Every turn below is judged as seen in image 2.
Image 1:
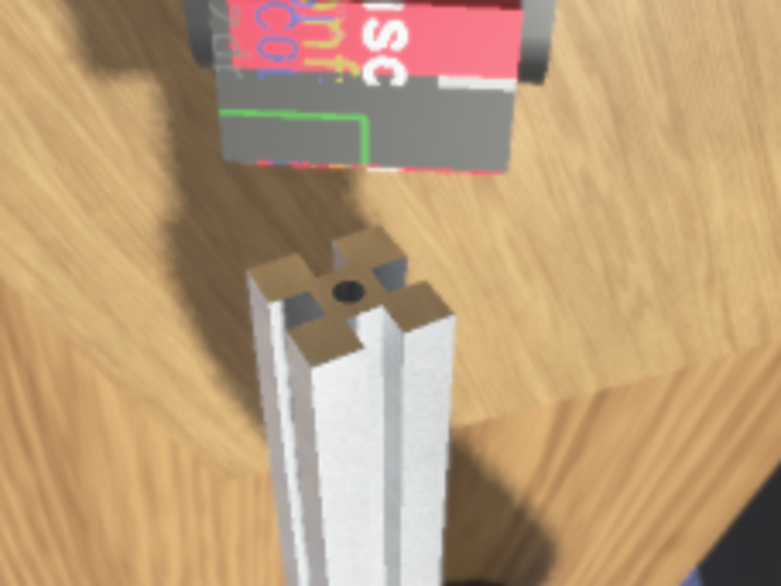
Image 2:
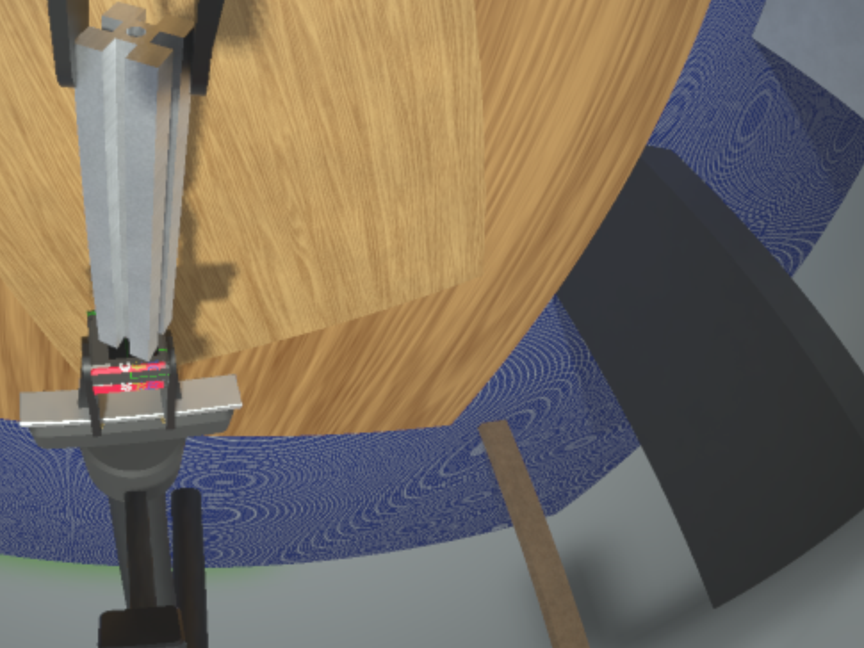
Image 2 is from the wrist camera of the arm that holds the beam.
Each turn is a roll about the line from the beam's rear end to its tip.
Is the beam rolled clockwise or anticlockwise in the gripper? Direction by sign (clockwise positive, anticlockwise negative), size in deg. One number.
+22
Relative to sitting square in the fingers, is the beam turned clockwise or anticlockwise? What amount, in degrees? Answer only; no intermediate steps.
Clockwise, 22°
